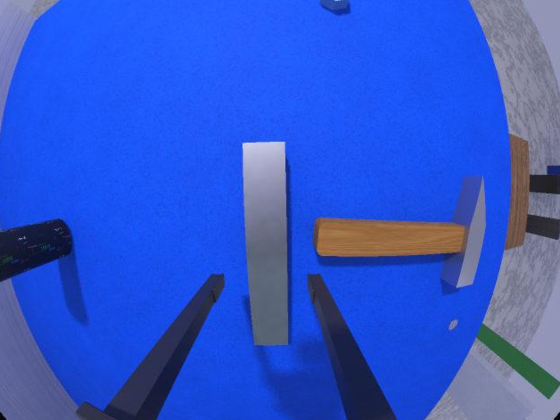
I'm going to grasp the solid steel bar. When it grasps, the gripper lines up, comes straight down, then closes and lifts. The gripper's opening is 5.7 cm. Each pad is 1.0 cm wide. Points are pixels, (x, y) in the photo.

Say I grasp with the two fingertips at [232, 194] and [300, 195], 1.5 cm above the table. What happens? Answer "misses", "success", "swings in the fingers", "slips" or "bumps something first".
swings in the fingers
